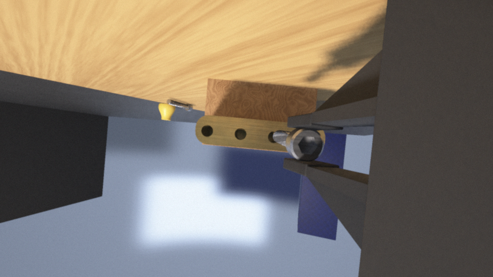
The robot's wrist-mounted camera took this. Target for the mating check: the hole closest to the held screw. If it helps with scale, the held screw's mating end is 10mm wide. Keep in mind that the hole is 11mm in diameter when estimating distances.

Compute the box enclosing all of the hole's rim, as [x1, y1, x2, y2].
[267, 131, 279, 143]
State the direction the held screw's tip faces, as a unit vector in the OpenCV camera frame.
[-0.04, -0.09, 0.99]
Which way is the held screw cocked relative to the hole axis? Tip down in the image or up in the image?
Up
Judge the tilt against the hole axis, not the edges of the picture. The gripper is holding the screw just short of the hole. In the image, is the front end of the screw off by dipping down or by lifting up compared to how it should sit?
up
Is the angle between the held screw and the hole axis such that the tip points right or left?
Left
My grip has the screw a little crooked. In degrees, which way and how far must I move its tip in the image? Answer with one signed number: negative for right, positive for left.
-2.3°
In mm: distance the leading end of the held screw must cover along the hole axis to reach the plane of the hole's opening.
Unclear when looking along the axis: roughly 16 to 35 mm. A look from the side would settle it.
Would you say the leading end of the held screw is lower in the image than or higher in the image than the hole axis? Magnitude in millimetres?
0 mm
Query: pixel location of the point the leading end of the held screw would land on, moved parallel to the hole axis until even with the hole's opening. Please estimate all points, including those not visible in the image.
(273,136)
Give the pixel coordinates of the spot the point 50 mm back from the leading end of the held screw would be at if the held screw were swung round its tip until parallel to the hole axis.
(294,135)
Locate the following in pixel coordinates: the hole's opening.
(273,137)
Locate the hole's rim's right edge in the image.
(279,137)
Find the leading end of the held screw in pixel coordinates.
(279,136)
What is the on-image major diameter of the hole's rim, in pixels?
12 px
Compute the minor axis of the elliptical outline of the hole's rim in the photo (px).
12 px
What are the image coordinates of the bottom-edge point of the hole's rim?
(273,143)
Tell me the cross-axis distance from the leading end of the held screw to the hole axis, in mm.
0 mm
